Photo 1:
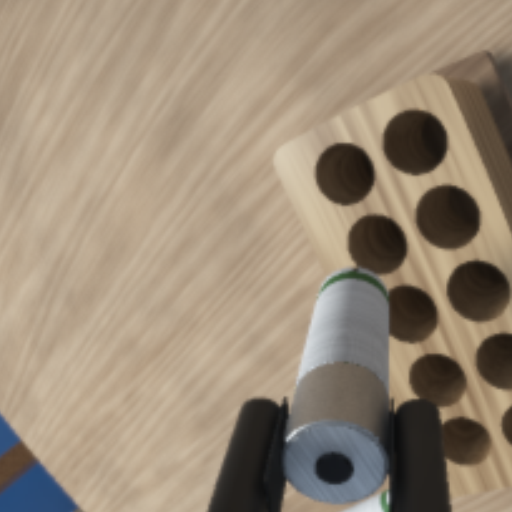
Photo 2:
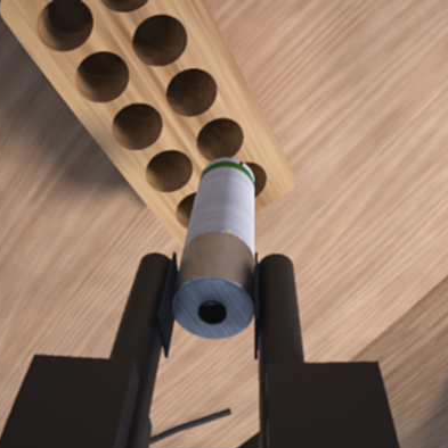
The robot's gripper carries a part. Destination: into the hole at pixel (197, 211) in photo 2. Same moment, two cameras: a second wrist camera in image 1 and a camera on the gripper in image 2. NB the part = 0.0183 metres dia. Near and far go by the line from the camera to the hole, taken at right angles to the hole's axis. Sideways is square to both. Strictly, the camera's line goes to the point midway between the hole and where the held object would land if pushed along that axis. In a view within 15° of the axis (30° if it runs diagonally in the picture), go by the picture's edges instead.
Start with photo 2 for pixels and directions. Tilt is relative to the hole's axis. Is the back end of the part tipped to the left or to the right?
left

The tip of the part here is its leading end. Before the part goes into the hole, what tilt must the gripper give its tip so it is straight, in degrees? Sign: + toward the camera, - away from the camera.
+11°

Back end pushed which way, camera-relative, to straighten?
Away from the camera.

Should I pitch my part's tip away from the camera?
No.

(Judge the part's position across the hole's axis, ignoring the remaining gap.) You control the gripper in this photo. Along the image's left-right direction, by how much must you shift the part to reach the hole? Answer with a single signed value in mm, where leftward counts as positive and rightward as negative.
+15 mm

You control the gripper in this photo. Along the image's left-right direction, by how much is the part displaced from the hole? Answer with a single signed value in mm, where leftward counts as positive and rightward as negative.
-15 mm

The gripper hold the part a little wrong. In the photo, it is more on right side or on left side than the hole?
Right side

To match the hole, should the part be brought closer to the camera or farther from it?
Farther
